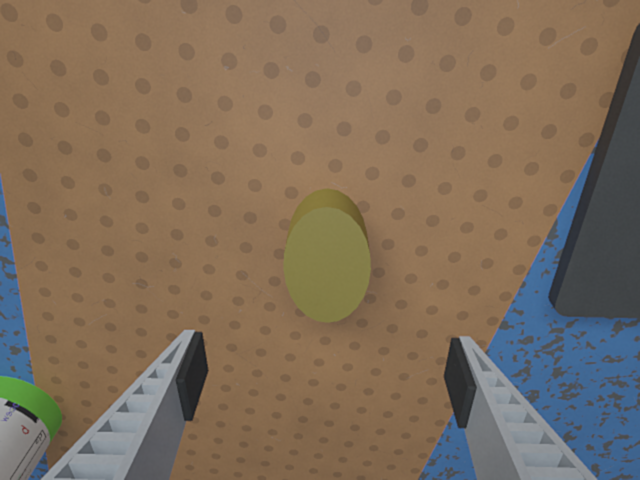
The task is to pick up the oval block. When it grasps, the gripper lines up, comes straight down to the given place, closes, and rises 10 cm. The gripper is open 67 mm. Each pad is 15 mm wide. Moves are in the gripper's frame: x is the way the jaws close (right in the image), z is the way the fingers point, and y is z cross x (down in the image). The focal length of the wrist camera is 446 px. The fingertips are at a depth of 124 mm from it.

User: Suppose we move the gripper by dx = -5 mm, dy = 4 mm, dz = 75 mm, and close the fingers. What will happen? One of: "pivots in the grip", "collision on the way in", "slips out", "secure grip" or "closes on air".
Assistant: closes on air

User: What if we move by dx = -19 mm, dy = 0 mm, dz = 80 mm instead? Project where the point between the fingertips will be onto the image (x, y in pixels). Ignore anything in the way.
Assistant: (284, 220)

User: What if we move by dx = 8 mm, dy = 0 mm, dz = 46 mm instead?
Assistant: (348, 264)

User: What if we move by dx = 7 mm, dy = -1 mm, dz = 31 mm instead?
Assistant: (347, 285)

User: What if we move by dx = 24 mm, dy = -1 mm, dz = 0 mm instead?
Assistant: (413, 353)
